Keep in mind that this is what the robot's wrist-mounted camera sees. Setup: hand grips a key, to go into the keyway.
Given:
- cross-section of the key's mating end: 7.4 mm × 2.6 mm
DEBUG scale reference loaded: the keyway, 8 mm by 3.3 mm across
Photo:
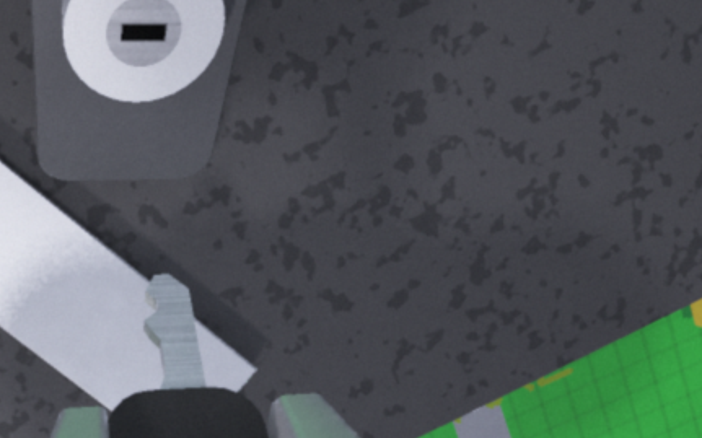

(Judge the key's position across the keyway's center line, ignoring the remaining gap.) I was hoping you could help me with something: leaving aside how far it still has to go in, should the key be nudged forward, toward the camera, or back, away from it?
forward

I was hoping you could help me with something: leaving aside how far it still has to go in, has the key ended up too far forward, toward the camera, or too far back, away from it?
back

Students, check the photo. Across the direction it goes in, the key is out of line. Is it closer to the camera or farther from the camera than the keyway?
Farther

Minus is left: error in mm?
-4 mm
